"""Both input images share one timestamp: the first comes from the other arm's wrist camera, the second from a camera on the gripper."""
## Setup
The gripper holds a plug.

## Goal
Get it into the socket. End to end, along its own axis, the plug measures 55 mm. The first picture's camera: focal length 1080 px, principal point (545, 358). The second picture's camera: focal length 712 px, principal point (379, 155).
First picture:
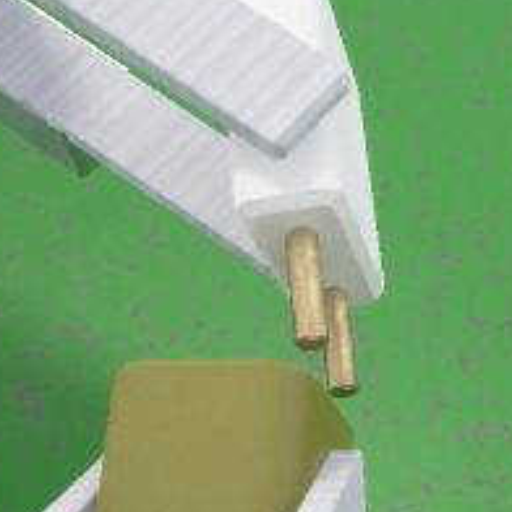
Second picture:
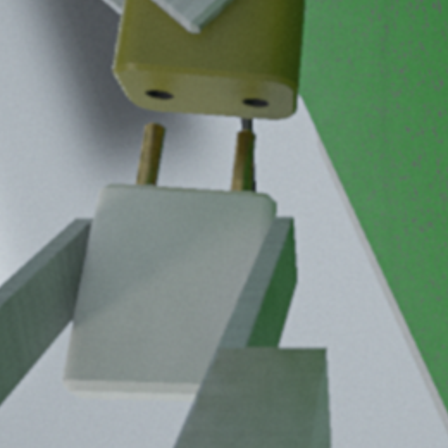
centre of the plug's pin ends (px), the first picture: (329, 371)
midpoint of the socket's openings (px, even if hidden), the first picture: (251, 399)
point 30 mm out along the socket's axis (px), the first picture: (271, 199)
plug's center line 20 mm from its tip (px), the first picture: (314, 238)
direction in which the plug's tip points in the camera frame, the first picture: [0.17, 0.92, -0.35]
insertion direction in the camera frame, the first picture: [0.00, 0.94, -0.34]
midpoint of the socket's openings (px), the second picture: (208, 98)
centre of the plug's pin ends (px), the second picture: (201, 129)
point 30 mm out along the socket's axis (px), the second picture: (190, 247)
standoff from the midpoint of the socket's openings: 3 mm
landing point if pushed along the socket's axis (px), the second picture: (203, 115)
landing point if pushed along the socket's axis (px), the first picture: (327, 394)
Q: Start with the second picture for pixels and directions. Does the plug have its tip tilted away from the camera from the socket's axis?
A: yes
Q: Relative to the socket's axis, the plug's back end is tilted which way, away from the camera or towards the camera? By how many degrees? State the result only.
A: 10 degrees towards
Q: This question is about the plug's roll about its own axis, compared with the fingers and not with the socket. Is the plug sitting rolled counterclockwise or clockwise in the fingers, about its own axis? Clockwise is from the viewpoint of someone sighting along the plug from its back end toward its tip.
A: clockwise
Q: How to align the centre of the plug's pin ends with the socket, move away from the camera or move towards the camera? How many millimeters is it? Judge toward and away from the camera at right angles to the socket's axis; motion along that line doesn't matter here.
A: 11 mm towards
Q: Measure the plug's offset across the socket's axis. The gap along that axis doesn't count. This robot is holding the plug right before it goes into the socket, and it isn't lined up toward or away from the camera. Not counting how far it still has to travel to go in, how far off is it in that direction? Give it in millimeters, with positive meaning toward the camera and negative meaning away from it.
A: -11 mm
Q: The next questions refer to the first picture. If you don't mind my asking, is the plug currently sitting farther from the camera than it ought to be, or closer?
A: closer
